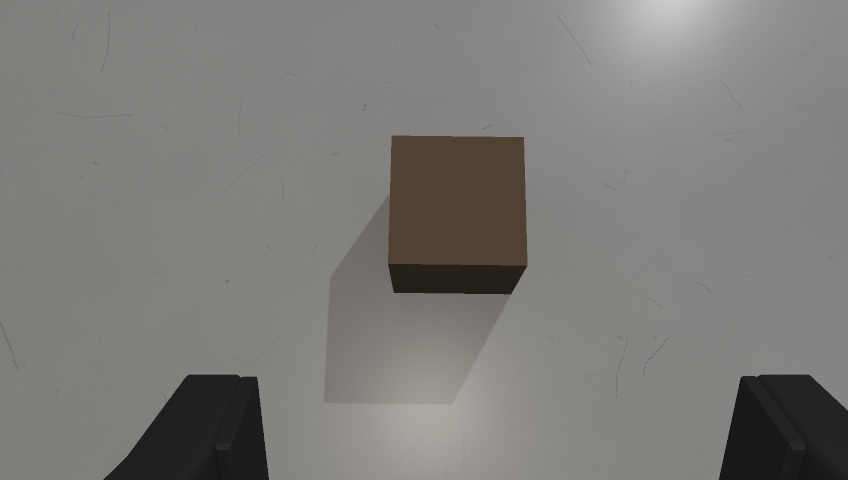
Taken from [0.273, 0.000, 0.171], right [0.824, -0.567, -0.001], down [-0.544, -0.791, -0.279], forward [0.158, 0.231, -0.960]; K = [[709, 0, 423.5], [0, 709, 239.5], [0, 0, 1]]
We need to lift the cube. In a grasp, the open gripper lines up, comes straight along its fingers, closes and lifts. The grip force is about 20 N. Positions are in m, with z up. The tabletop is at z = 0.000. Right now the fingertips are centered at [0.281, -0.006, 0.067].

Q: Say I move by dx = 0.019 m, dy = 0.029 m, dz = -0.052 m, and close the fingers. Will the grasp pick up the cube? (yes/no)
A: yes

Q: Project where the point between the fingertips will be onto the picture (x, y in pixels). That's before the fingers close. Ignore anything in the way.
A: [465, 284]

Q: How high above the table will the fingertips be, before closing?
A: 0.015 m
